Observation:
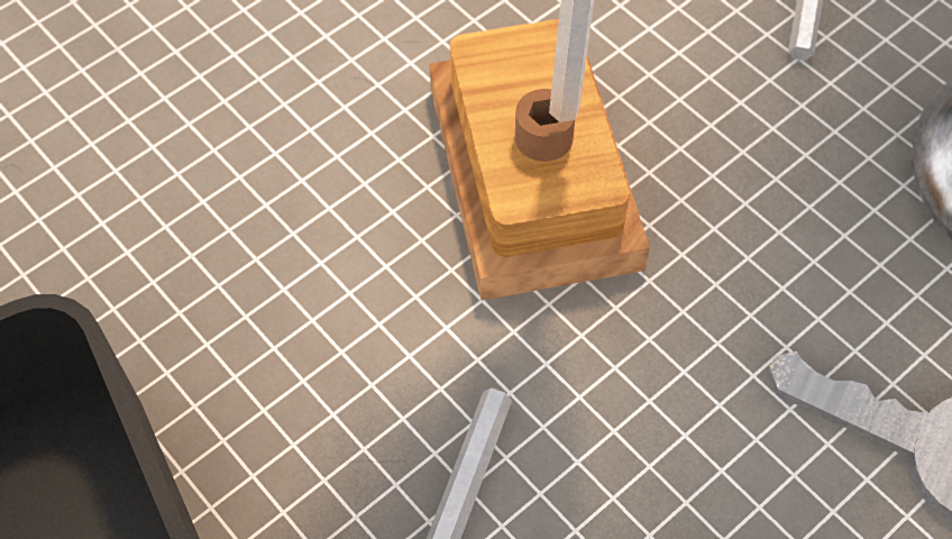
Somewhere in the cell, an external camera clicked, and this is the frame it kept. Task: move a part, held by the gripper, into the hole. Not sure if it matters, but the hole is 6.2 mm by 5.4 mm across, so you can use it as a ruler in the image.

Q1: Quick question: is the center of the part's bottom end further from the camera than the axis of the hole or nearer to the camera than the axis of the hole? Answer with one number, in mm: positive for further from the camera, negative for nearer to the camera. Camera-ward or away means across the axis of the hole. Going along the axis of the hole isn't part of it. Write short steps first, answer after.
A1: Tip at [564, 112], hole at [545, 112]
Gap along the axis ≈ 5.0 mm
Pushed straight in, it lands at [562, 129]
Its miss has a component of 16.4 px nearer to the camera
Scale that way ≈ 4.57 px/mm
Offset = 16.4 / 4.57 = 3.6 mm
Final answer: -3.6
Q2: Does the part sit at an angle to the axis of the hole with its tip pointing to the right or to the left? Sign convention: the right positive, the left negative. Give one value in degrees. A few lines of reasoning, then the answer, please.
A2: Tip at [564, 112]
20 mm back along its center line: [574, 30]
If it were straight, that would be at [570, 33]
The difference has a component of 3.0 px to the right
At about 6.36 px/mm, that's 3.0 / 6.36 = 0.5 mm
Its rear end leans asin(0.5 / 20) = 1° that way, so its tip points to the left
Final answer: -1
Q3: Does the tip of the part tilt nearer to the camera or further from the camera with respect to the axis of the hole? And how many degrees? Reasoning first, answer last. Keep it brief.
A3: If it were straight, the part would be seen about 38° from end-on
It's seen about 40° from end-on
Its rear end leans 40 - 38 = 2° further from the camera, so its tip points nearer to the camera
Final answer: Nearer, 2°
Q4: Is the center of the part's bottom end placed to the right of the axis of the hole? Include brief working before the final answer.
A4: Tip at [564, 112], hole at [545, 112]
Gap along the axis ≈ 5.0 mm
Pushed straight in, it lands at [562, 129]
Its miss has a component of 18.4 px to the right
Scale that way ≈ 5.73 px/mm
Offset = 18.4 / 5.73 = 3.2 mm
Final answer: Yes
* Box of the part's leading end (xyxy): [549, 100, 578, 123]
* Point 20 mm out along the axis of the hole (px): [550, 36]
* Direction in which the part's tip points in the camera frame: [-0.02, 0.54, 0.84]
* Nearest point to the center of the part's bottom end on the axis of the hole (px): [546, 94]
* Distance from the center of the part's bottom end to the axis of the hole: 4.8 mm
